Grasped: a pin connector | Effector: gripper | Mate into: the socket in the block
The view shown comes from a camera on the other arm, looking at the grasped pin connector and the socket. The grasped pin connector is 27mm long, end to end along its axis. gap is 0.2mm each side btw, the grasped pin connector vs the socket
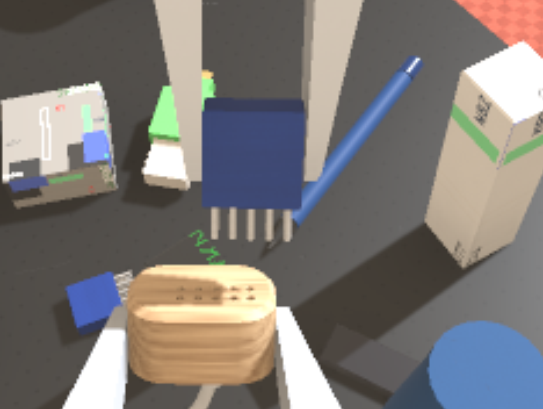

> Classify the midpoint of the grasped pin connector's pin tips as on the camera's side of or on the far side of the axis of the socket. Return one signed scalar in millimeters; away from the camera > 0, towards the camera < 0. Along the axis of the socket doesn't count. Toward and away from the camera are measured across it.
0

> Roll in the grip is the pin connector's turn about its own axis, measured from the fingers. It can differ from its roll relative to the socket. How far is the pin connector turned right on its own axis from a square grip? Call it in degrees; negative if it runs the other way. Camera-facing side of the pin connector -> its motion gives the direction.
-4

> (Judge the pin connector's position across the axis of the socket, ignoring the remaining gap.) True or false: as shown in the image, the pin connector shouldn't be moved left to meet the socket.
False

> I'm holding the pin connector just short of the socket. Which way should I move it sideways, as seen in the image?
Left.

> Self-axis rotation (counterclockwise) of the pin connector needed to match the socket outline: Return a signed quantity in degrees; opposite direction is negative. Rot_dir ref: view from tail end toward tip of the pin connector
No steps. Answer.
4

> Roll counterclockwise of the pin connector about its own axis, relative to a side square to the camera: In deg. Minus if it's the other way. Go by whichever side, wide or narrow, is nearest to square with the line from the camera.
0

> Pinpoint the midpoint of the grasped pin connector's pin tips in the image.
(250, 234)

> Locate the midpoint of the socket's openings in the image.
(215, 292)

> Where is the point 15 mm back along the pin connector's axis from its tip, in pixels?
(252, 163)

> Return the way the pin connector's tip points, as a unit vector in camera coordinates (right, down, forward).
[0.01, 0.93, 0.38]

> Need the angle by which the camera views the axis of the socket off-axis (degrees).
58

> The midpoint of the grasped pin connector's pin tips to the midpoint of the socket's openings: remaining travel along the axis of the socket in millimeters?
14 mm

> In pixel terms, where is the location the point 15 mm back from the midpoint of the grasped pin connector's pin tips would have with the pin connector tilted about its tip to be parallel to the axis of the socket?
(252, 163)

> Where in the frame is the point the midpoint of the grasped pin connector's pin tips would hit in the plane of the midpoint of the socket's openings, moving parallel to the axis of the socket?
(249, 294)

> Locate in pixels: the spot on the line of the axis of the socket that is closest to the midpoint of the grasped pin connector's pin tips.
(215, 233)

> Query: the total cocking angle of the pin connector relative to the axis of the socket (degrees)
0
